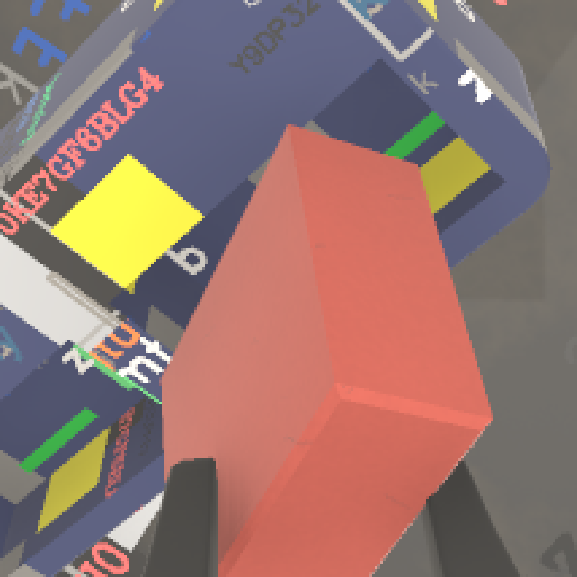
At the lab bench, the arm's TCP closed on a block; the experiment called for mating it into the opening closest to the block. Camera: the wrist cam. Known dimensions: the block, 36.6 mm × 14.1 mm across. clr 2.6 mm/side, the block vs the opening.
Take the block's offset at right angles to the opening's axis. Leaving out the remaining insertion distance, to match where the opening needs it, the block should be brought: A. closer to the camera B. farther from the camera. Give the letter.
A
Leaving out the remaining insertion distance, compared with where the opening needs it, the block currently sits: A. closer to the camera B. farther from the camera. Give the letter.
B
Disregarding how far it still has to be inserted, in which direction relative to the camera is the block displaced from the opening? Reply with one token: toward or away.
away
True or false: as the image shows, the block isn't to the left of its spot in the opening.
False
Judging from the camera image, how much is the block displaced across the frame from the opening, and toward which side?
2.0 mm toward the left
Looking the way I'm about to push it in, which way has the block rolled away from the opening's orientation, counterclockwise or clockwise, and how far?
Counterclockwise, 21°.
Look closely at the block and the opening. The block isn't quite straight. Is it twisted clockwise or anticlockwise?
anticlockwise
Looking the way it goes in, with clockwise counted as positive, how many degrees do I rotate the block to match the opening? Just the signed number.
+21
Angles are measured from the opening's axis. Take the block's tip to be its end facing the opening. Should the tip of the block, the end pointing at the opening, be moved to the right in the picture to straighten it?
Yes
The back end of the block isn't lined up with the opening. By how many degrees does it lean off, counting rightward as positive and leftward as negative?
+7°
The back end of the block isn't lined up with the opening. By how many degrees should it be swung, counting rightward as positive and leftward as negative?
-7°
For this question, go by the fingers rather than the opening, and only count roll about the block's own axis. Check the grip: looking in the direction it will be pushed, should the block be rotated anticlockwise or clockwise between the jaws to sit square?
It should be rotated anticlockwise between the jaws.
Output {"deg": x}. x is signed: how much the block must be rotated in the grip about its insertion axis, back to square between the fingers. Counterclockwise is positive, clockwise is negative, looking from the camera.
{"deg": 28}
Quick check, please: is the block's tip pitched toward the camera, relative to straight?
Yes
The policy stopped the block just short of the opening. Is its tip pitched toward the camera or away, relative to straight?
Its tip is pitched toward the camera.
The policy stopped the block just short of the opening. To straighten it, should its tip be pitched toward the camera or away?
Its tip should be pitched away from the camera.
